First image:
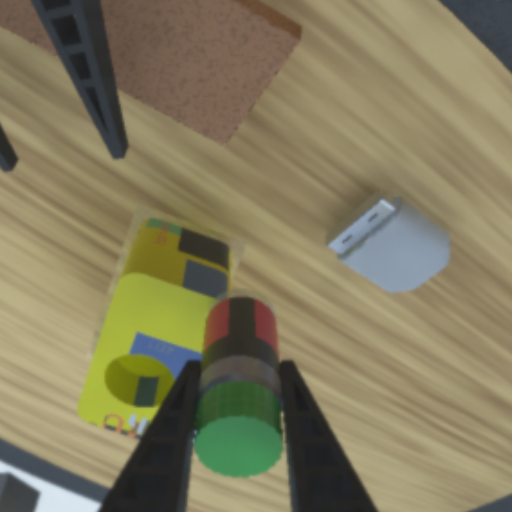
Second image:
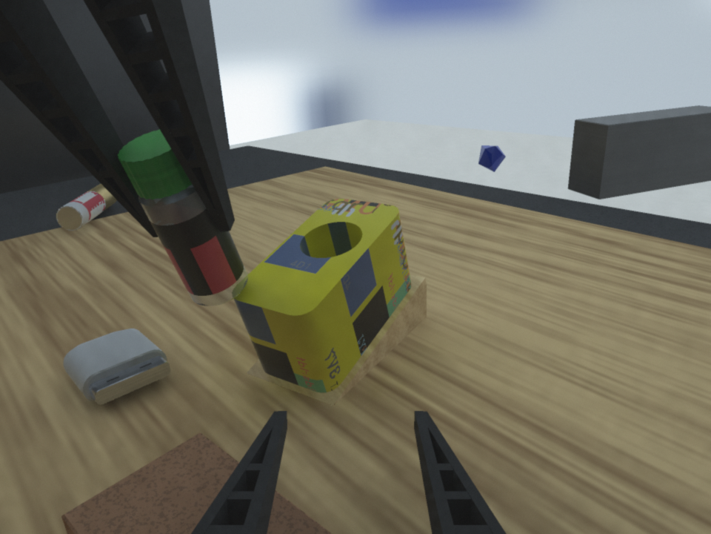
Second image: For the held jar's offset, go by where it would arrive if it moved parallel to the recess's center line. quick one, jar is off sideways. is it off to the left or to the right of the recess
to the left
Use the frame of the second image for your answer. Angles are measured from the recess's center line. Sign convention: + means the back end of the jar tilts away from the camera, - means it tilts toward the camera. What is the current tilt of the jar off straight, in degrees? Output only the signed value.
-3
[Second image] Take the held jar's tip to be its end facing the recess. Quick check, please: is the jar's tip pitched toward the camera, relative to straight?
No
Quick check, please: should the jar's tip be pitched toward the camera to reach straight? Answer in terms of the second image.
Yes
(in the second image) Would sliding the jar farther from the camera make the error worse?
No
